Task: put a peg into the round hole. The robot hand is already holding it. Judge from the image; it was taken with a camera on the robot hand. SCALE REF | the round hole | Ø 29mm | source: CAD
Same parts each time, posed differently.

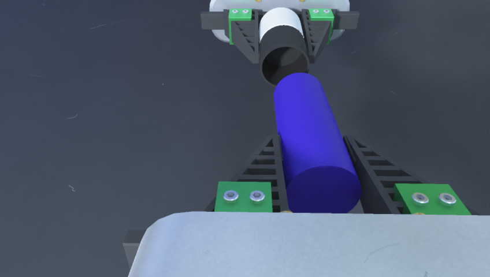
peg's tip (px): [298, 95]
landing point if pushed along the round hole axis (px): [293, 67]
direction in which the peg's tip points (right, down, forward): [0.02, -0.56, 0.83]

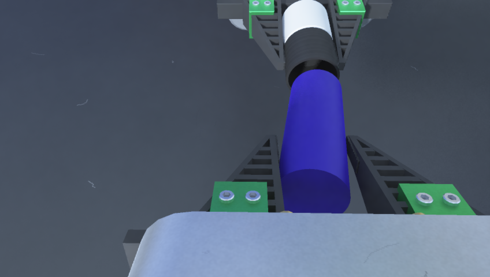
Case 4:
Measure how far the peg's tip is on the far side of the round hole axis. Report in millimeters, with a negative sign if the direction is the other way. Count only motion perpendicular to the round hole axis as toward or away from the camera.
-3
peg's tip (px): [315, 92]
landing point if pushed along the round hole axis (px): [313, 74]
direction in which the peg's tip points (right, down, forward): [0.19, -0.59, 0.78]

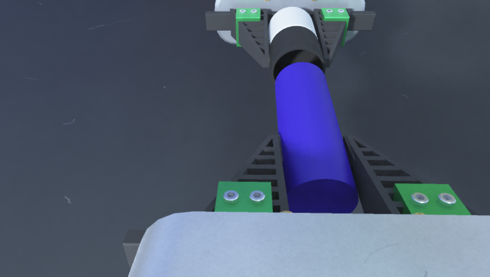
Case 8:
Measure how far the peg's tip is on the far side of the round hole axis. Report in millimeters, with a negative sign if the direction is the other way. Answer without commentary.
0
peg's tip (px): [300, 84]
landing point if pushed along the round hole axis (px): [298, 72]
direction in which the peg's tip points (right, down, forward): [0.03, -0.67, 0.74]

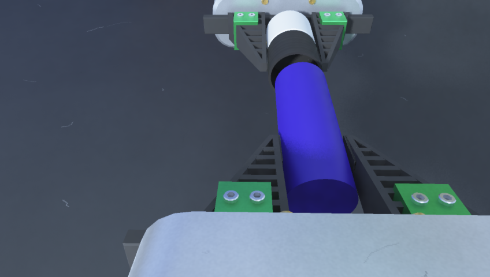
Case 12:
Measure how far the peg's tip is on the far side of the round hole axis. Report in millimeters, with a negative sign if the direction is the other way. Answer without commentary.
-1
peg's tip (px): [300, 84]
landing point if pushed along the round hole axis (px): [298, 73]
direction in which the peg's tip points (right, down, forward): [0.03, -0.67, 0.74]

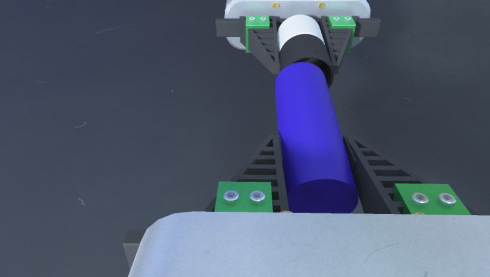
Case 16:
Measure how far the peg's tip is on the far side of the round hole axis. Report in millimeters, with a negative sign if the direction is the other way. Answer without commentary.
-9
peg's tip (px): [300, 84]
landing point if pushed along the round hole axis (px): [297, 68]
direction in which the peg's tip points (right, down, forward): [0.03, -0.67, 0.74]
